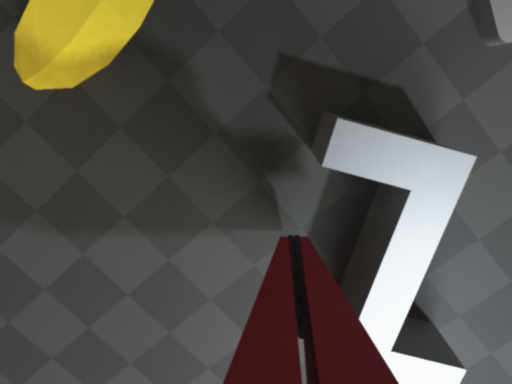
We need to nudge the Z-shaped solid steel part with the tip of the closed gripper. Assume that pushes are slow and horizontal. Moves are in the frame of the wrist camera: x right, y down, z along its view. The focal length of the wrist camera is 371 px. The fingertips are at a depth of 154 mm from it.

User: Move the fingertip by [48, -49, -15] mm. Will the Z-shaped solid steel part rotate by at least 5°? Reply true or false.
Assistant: true
